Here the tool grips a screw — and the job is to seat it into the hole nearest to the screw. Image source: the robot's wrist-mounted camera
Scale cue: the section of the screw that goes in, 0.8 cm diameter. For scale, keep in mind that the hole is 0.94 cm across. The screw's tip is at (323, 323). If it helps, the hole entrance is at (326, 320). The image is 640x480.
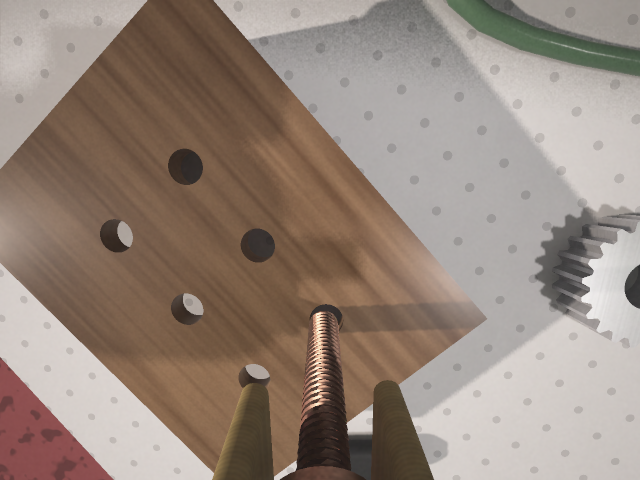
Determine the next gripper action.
Swing the screw's rear end 3° left and 5° toward the camera, pivoting on its tip. Move the screw 0.7 mm right. Then slide it straight in.
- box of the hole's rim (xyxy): [309, 304, 343, 336]
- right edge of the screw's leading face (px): (337, 324)
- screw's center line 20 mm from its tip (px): (323, 378)
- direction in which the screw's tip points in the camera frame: [0.01, -0.23, 0.97]
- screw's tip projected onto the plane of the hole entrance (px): (323, 320)
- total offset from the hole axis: 0.7 mm
